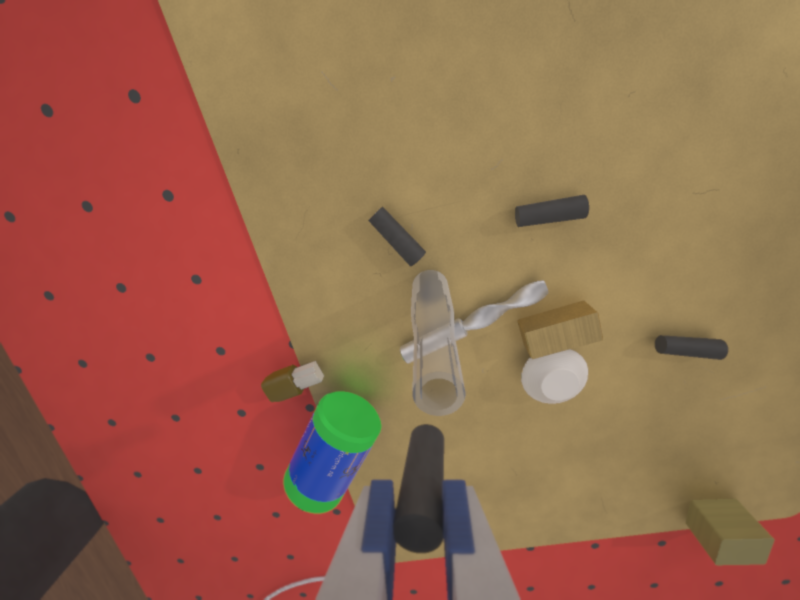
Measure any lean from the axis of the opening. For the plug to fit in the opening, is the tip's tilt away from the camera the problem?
Yes
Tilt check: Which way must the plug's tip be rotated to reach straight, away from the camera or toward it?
The tip must be rotated 3° toward the camera.
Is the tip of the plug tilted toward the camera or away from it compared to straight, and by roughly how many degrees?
Away from the camera, 3°
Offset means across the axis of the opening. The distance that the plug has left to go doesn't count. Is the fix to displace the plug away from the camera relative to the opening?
No
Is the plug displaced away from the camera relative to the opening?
Yes
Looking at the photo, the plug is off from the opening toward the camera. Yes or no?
No
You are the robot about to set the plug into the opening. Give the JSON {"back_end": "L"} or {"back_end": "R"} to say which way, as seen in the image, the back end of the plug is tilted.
{"back_end": "L"}
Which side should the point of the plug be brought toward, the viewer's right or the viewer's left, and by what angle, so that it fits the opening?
The viewer's left, 5°
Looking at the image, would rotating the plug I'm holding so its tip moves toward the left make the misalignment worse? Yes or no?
No
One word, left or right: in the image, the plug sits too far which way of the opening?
left
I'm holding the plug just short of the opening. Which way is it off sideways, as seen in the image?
Left.
